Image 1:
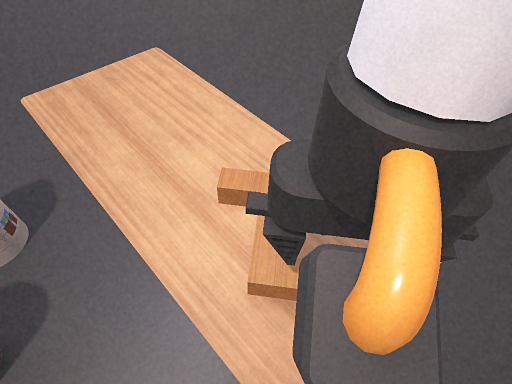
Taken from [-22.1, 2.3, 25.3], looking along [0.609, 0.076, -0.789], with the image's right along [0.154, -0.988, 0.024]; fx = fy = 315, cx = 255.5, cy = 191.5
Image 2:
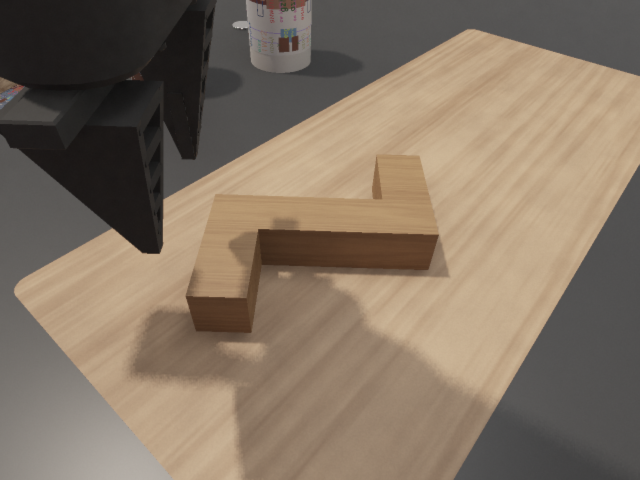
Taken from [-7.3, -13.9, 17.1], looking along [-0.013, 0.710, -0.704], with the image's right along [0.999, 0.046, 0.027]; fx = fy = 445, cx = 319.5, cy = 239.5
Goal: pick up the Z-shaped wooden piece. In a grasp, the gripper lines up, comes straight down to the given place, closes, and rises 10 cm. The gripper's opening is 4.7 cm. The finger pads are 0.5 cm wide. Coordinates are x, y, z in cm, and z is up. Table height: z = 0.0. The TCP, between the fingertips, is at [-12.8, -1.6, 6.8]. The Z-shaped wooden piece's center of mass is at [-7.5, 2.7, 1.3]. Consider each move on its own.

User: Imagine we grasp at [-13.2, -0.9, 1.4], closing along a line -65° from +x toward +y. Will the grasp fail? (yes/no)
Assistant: yes

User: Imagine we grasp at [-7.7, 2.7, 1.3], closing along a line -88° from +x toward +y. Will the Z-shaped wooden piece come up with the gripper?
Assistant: Yes.

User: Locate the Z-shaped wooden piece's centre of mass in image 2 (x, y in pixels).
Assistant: [322, 232]

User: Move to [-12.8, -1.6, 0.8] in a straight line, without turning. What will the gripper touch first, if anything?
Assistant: The Z-shaped wooden piece

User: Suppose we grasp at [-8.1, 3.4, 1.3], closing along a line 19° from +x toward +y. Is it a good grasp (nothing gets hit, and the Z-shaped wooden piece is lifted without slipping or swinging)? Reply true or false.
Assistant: false

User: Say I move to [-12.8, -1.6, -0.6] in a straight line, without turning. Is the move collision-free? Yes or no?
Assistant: No

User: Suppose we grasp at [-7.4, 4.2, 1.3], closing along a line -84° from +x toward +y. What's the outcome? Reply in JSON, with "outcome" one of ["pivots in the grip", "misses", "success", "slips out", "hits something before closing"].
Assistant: {"outcome": "hits something before closing"}

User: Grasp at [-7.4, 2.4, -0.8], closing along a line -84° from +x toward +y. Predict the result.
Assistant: A finger hits the table on the way in.
